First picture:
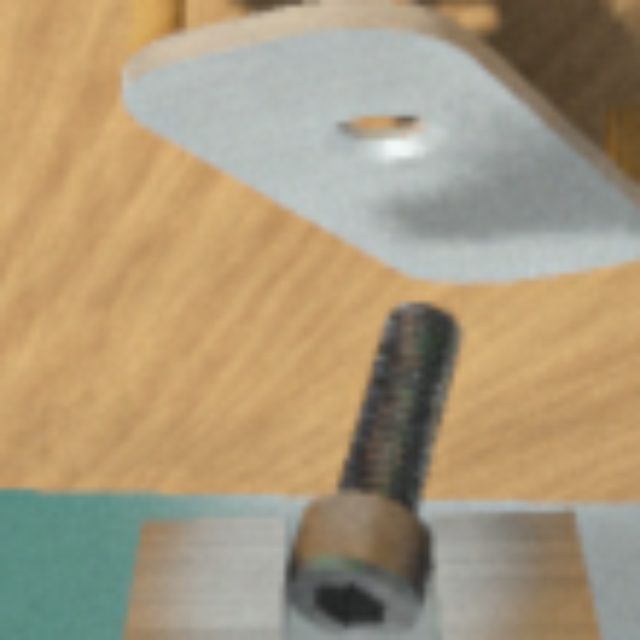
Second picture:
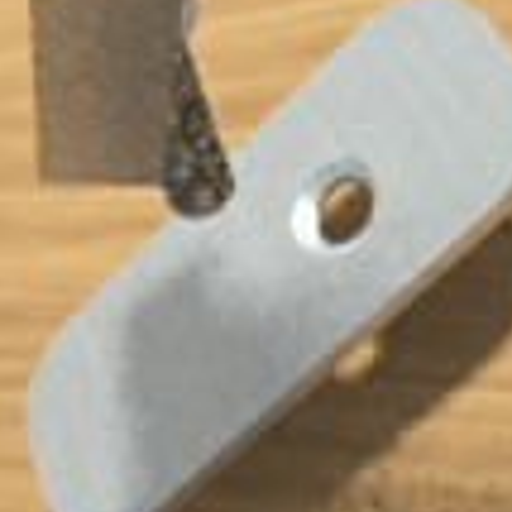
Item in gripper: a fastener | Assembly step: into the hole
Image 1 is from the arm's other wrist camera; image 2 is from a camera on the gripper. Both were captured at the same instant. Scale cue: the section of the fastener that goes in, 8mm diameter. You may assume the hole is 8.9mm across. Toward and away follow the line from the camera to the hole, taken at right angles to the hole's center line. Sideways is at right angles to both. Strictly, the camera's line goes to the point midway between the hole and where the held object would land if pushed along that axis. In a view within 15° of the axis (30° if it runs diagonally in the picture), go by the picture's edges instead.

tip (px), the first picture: [424, 327]
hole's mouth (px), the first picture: [383, 138]
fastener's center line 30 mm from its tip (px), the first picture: [356, 578]
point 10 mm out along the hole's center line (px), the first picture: [386, 234]
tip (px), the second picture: [201, 193]
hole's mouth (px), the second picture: [335, 207]
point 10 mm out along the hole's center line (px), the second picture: [280, 177]
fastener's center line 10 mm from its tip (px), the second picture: [178, 131]
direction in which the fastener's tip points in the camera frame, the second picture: [0.29, 0.63, 0.72]
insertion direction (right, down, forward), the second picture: [0.72, 0.32, 0.62]
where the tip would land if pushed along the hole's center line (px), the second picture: [305, 246]
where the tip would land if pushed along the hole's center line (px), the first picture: [418, 153]
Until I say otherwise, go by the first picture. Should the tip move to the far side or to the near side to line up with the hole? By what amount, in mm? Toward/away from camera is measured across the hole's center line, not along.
near side, 4.7 mm
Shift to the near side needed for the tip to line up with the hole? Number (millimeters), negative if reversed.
4.7
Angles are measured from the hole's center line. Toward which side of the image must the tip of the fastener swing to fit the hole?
Left
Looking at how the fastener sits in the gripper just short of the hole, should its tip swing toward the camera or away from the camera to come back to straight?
Its tip should swing 28° toward the camera.
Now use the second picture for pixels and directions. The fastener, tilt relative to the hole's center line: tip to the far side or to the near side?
far side
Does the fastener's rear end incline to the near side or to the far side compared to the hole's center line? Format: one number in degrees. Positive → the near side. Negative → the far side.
13
